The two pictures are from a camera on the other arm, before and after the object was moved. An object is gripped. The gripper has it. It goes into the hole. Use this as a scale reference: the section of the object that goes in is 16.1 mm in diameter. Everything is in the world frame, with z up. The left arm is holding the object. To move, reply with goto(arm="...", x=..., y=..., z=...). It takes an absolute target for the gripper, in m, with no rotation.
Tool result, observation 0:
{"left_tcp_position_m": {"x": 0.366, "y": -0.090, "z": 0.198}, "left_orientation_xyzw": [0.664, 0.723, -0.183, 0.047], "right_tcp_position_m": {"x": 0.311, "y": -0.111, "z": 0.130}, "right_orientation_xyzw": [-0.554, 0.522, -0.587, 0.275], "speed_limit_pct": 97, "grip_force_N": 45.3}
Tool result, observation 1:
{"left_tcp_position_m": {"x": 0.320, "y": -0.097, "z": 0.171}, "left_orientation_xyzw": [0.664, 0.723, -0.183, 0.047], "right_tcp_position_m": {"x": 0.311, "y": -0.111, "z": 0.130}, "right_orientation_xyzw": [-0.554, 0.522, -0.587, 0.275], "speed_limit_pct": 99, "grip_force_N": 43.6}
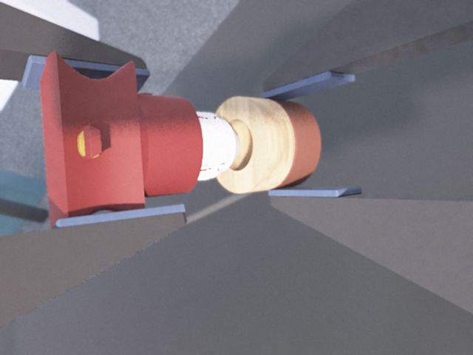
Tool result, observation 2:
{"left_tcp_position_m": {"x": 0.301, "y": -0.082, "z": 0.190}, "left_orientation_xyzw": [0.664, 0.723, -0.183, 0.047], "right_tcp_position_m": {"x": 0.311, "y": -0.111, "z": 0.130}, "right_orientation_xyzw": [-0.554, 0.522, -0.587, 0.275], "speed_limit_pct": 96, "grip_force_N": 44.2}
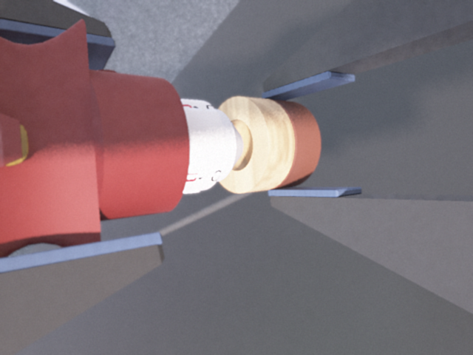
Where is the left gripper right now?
{"x": 0.301, "y": -0.082, "z": 0.190}
